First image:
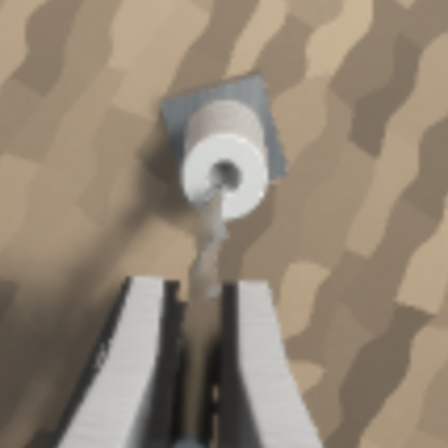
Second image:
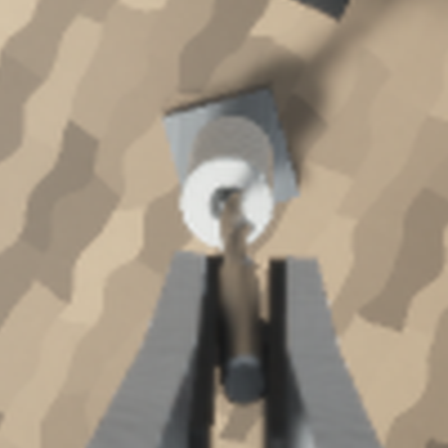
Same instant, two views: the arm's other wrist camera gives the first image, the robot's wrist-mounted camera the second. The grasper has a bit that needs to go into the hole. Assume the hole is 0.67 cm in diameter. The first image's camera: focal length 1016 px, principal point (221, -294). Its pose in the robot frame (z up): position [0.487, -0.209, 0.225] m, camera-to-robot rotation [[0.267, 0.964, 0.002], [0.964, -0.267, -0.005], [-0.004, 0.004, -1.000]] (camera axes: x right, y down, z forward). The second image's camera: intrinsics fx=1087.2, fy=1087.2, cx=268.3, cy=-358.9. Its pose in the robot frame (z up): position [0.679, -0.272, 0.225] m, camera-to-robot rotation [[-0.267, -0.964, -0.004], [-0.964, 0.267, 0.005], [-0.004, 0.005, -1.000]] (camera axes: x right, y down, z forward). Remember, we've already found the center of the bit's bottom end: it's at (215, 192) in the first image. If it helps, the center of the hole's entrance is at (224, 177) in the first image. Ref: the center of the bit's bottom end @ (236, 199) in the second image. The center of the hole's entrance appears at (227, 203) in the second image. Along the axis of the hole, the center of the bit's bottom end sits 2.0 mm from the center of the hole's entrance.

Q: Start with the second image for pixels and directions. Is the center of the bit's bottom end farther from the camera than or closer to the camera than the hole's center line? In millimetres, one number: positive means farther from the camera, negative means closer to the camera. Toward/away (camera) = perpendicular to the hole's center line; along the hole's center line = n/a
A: -2.1
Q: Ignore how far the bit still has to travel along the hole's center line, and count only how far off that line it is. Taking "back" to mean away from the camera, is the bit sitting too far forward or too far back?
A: too far forward
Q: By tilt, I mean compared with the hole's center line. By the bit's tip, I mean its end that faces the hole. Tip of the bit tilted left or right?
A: Left
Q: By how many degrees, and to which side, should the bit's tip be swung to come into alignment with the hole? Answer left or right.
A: 2 degrees, right
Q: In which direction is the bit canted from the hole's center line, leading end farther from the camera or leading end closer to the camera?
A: Farther
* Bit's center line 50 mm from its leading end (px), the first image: (195, 392)
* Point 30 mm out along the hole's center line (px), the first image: (224, 259)
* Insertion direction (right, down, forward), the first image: [0.00, 0.00, 1.00]
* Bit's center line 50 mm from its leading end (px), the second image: (242, 339)
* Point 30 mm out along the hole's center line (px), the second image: (219, 302)
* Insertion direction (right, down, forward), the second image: [0.00, -0.01, 1.00]
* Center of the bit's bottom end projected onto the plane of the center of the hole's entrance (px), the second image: (236, 193)
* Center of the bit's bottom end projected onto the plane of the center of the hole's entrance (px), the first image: (215, 187)
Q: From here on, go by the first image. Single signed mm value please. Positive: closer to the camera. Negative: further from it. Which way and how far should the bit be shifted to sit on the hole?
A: 2.0
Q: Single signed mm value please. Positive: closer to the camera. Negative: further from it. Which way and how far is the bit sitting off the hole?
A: -2.0
